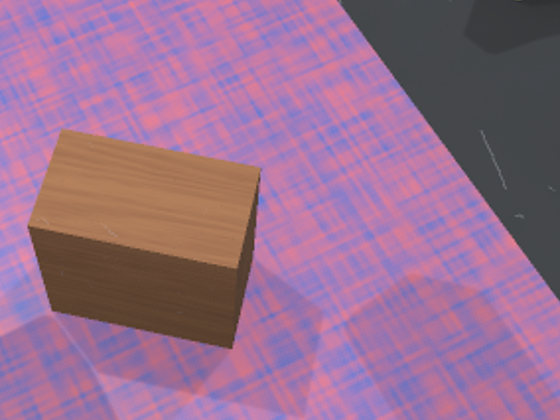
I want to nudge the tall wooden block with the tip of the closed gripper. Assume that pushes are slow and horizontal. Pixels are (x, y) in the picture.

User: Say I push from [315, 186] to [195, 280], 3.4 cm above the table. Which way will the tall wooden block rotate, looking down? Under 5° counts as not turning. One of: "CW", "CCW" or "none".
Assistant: CW

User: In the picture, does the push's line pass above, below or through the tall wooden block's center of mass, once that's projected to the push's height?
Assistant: Below it

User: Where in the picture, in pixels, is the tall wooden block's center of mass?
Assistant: [150, 243]

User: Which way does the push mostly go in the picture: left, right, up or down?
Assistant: left
